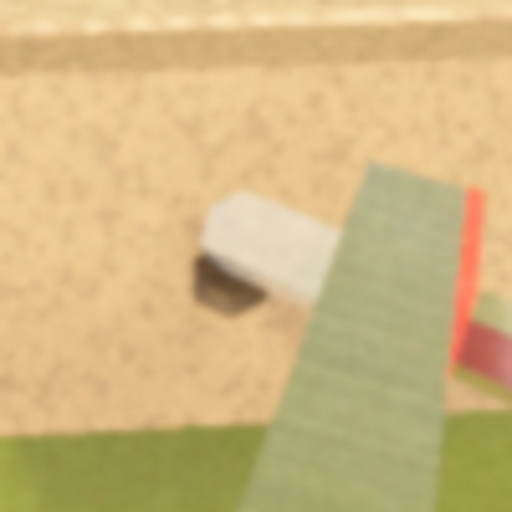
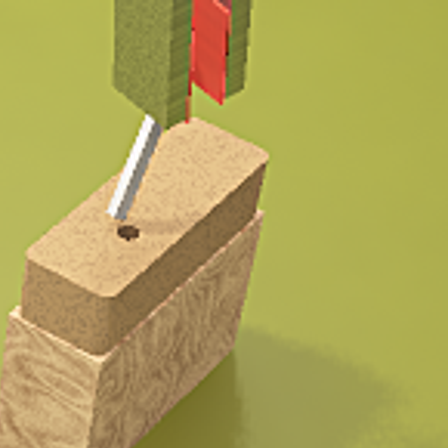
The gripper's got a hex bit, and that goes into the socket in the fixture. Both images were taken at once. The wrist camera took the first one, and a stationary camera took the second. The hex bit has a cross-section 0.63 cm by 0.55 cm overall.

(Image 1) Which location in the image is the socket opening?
[230, 279]
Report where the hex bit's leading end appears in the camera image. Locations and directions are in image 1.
[233, 229]
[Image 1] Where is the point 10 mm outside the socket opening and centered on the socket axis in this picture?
[232, 312]
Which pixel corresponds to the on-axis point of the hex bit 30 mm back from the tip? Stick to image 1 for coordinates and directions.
[441, 321]
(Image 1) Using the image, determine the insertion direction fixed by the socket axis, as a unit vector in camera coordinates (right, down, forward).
[-0.13, -0.18, 0.97]
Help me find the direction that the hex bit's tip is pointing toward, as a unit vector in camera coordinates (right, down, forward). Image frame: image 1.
[-0.56, -0.17, 0.81]
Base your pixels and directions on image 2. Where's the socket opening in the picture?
[128, 232]
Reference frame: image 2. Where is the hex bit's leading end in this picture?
[116, 216]
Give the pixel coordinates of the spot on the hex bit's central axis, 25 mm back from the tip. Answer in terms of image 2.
[152, 130]
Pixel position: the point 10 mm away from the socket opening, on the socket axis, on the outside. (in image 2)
[133, 202]
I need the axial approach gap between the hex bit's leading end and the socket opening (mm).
2.8 mm
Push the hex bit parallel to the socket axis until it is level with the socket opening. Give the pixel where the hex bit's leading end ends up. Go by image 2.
[115, 224]
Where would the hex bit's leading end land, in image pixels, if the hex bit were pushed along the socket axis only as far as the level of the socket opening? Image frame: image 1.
[232, 221]
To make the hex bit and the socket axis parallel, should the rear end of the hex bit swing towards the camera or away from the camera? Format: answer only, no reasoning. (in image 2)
towards
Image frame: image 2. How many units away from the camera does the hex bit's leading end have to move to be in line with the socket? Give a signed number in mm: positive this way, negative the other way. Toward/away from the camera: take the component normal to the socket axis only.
-2.5
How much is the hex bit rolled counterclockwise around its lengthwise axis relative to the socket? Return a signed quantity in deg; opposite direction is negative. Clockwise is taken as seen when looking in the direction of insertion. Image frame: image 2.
-18
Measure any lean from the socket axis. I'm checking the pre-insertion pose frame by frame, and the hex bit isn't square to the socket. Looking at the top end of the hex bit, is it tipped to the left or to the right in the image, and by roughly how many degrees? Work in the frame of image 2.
To the right, about 13°
